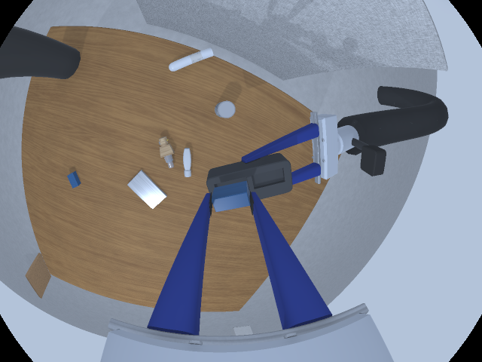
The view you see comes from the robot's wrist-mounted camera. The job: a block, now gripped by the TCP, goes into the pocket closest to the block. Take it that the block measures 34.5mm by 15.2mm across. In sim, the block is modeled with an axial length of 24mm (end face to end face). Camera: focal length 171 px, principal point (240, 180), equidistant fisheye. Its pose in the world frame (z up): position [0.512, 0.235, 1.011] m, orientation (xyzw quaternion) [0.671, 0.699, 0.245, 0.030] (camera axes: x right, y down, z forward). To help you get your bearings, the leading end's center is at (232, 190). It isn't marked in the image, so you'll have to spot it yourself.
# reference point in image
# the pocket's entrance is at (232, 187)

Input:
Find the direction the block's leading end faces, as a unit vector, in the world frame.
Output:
[-0.08, 0.30, -0.95]
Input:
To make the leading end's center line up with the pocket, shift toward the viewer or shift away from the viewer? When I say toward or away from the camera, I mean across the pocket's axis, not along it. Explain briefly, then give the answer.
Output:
Leading end at (232, 190), pocket at (232, 187)
Gap along the axis ≈ 12.4 mm
Pushed straight in, it lands at (231, 184)
Its miss has a component of 2.6 px toward the viewer
Scale that way ≈ 0.8 px/mm
Offset = 2.6 / 0.8 = 3.2 mm
Answer: away
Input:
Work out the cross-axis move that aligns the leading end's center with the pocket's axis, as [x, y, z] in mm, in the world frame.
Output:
[3.2, 0.7, 0.0]
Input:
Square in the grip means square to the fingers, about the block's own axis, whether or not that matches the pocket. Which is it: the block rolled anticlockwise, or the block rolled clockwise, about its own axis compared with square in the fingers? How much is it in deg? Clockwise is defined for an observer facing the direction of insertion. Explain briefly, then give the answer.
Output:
Across its leading end, its midline runs from (217, 193) to (247, 186)
Square in the fingers, that would run from (216, 189) to (248, 190)
So it's rolled about 15° anticlockwise
Answer: 15° anticlockwise
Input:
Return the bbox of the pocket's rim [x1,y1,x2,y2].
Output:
[213, 176, 249, 197]
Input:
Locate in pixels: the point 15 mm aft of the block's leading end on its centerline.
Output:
(231, 197)
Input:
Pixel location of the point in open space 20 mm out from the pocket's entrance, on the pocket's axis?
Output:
(233, 196)
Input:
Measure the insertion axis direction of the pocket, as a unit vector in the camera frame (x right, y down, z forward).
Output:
[-0.09, -0.43, 0.90]
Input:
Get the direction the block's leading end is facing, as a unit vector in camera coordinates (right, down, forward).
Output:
[0.02, -0.45, 0.89]
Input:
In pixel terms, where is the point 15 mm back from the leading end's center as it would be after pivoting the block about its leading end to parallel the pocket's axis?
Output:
(233, 197)
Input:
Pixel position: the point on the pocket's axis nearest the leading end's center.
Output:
(232, 192)
